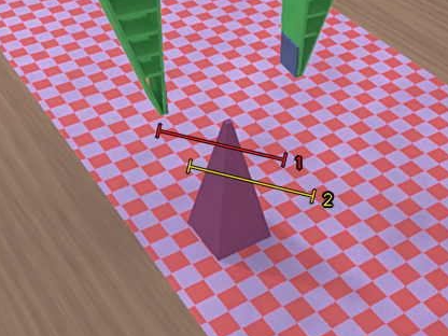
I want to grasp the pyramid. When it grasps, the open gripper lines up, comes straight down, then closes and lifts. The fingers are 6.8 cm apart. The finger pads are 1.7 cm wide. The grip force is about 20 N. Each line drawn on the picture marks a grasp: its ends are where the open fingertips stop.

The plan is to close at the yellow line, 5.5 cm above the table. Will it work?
No
